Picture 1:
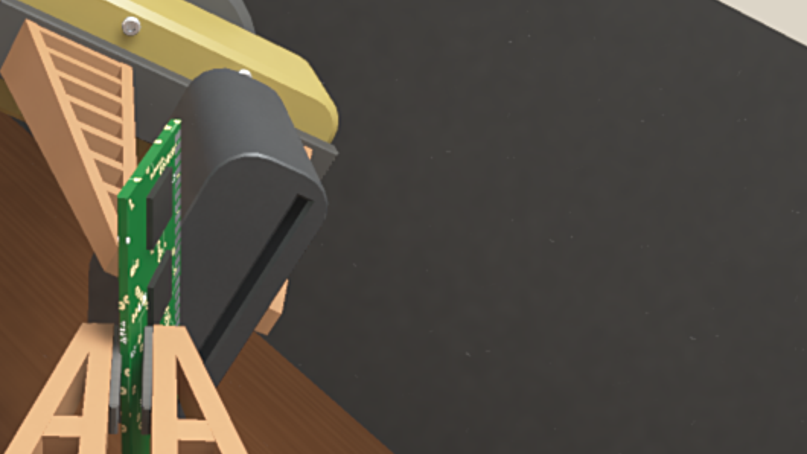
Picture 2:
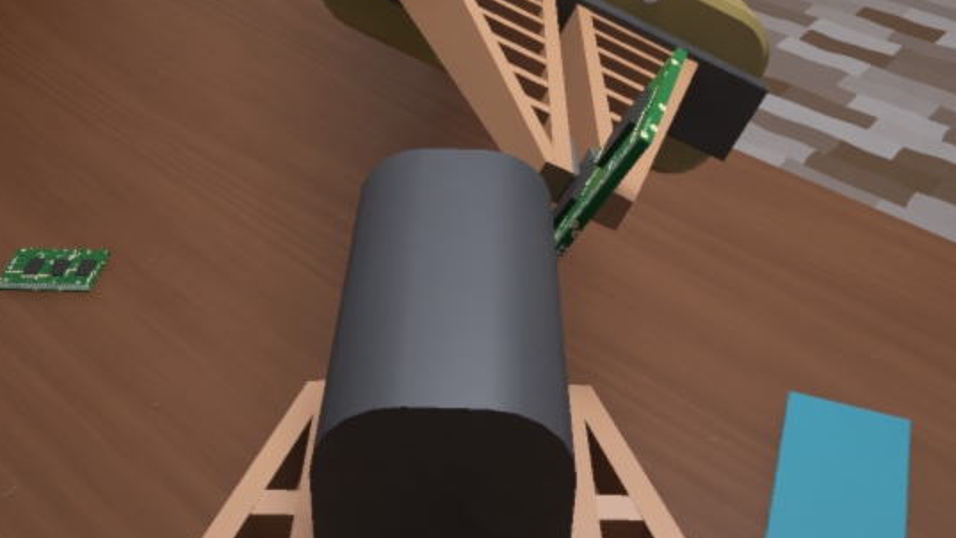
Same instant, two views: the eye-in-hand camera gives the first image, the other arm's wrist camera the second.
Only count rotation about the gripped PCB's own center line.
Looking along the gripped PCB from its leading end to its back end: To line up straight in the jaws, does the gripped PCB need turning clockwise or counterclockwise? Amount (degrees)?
3 deg counterclockwise
